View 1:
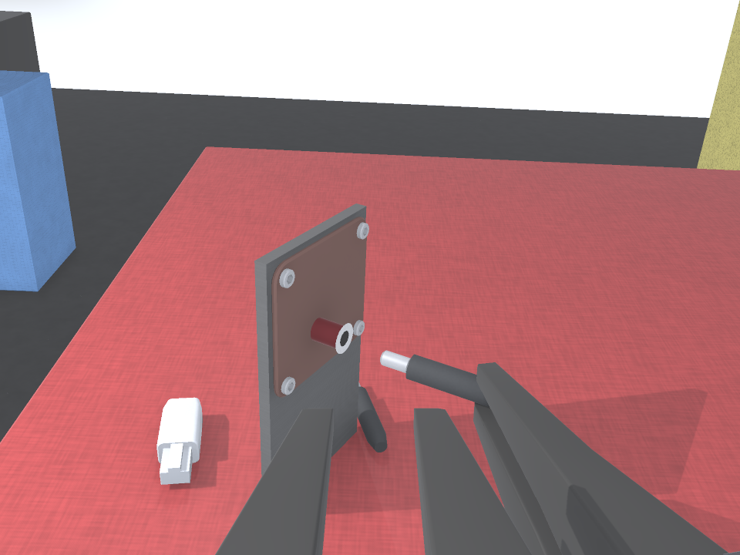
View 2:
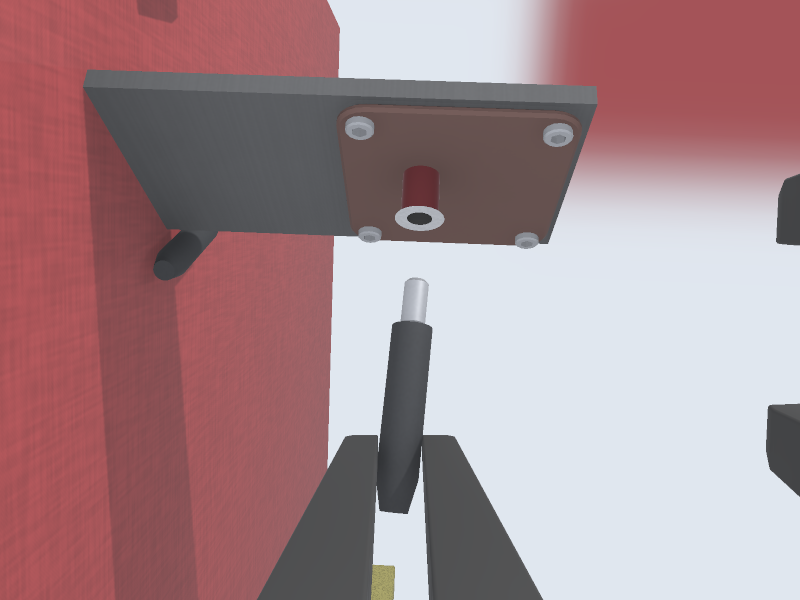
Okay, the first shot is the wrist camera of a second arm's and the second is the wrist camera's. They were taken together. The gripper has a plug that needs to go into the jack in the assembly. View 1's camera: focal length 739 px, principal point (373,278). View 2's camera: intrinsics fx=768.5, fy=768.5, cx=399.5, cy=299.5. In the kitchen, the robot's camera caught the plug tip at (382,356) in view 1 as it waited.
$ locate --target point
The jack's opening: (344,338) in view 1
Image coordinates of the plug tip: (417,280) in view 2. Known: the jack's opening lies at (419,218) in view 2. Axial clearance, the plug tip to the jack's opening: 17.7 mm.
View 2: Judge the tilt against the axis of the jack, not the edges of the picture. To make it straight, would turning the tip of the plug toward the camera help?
No
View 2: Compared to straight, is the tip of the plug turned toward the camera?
Yes
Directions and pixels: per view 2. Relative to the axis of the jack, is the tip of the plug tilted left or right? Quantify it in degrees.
Right, 3.0°
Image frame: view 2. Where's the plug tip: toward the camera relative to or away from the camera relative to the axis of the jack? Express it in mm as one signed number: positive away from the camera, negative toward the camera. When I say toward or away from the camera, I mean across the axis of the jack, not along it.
-2.9
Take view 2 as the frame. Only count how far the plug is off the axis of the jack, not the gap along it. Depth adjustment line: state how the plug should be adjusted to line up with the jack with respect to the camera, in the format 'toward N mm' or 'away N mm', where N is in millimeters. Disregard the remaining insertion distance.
away 2.9 mm
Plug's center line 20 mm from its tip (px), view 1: (434,374)
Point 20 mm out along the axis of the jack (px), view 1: (391,355)
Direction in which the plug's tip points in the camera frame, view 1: [-0.91, -0.27, 0.32]
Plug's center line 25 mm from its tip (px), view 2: (406,389)
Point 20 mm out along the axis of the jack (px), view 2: (416,294)
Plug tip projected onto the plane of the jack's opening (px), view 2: (420,212)
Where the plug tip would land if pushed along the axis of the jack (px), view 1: (340,341)
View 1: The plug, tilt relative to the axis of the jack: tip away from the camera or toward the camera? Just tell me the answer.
Toward
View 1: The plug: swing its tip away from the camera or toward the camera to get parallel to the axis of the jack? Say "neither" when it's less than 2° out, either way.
Away
